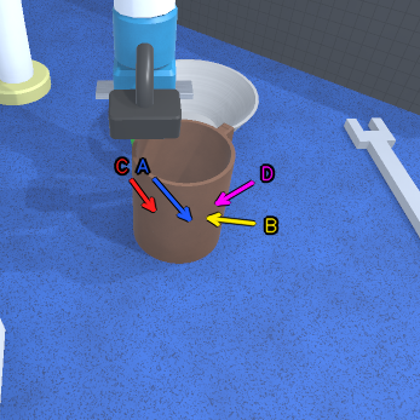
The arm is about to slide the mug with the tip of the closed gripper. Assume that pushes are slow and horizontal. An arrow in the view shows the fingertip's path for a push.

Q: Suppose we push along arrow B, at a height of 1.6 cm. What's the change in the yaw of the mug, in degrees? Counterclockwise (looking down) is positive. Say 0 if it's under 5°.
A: 0
